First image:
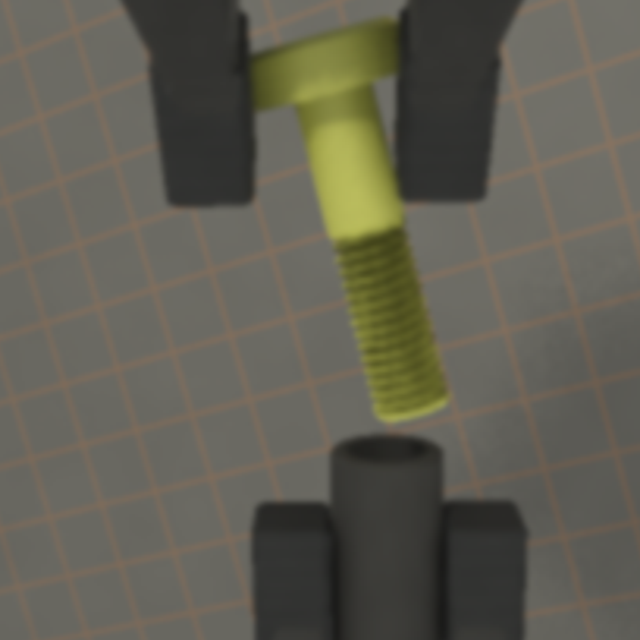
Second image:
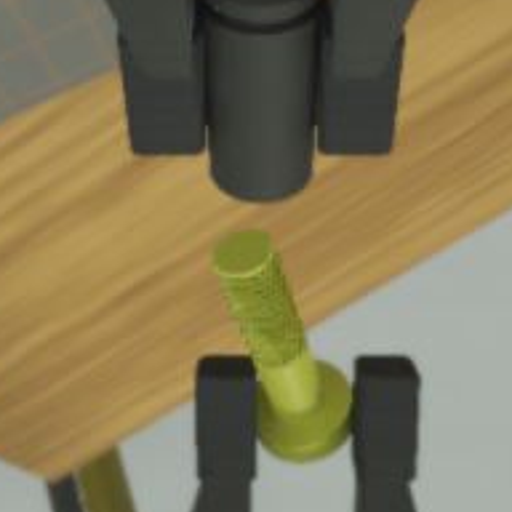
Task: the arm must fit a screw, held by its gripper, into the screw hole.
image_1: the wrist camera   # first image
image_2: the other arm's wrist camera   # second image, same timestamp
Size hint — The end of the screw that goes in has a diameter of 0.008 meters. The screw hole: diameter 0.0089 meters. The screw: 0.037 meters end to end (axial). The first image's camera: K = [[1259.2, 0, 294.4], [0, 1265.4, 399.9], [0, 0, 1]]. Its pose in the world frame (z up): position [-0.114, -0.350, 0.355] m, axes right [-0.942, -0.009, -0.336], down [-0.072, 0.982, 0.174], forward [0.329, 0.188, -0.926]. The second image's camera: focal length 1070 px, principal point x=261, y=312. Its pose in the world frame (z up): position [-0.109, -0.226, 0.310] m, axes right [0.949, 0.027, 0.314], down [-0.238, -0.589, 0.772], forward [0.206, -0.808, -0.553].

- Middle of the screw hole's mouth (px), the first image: x=386, y=449
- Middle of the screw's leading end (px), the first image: x=413, y=407
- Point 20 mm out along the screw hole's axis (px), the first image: x=386, y=264
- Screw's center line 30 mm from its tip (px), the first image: x=338, y=112
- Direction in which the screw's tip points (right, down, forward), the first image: [0.26, 0.93, 0.24]
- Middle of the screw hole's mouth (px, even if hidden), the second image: x=261, y=170
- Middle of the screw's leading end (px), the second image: x=242, y=251
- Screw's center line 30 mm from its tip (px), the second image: x=296, y=393
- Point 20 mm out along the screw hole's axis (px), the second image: x=261, y=282
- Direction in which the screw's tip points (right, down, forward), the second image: [-0.24, -0.63, -0.74]
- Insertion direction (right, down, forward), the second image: [0.00, -0.65, -0.76]
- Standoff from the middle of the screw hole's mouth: 7 mm
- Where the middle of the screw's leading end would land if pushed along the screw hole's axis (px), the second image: x=241, y=211
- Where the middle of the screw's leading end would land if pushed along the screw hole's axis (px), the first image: x=412, y=470

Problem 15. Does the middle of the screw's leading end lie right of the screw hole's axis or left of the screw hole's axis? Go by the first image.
Right

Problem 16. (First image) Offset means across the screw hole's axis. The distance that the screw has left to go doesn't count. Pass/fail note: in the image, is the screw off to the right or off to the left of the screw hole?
Off to the right

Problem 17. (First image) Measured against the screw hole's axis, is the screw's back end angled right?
No

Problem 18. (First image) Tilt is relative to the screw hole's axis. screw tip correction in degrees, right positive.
-14.0

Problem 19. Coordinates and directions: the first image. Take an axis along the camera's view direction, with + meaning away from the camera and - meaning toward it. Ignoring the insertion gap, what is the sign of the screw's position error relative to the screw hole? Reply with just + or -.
-

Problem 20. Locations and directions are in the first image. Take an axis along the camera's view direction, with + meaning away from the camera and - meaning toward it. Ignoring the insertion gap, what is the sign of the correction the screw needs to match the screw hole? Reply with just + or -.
+
